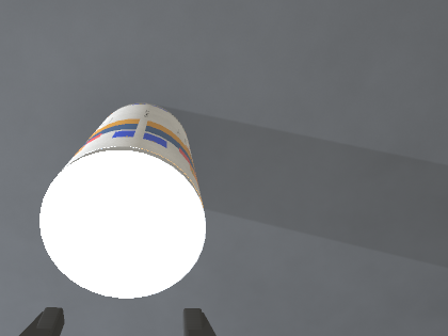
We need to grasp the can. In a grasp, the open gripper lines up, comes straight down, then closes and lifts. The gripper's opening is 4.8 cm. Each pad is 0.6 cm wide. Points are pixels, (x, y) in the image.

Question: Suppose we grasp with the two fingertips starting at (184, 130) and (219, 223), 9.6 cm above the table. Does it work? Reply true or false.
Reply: false
